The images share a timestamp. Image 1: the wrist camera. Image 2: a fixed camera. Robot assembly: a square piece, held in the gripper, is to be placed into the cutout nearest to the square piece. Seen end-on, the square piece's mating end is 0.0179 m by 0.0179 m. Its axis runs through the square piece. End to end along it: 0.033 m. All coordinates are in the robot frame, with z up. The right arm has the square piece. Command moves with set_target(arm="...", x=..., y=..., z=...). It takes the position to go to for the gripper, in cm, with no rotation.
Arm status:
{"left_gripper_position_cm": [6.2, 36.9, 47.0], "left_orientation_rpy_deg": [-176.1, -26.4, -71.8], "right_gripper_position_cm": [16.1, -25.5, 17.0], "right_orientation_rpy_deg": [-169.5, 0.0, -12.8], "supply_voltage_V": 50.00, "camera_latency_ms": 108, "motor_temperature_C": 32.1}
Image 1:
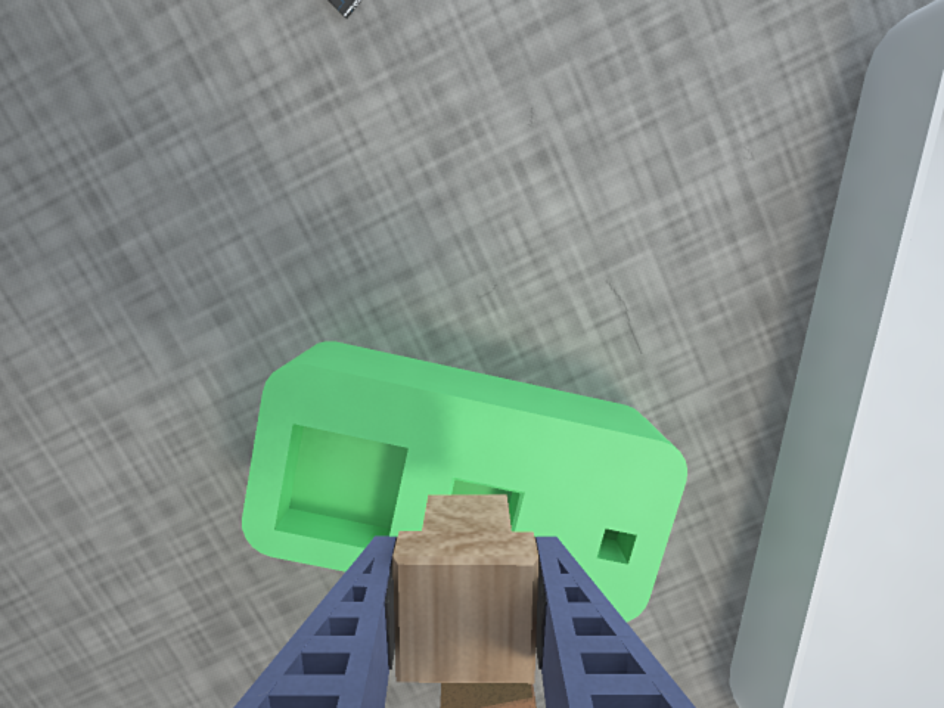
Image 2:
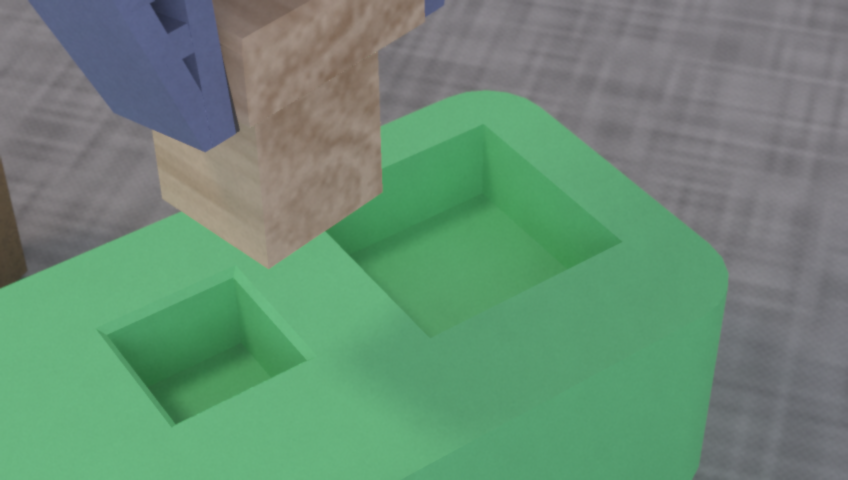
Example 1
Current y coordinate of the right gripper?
-25.5

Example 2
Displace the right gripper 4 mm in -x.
set_target(arm="right", x=15.7, y=-25.5, z=17.0)

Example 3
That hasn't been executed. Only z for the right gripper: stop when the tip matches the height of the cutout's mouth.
set_target(arm="right", x=16.1, y=-25.5, z=14.1)
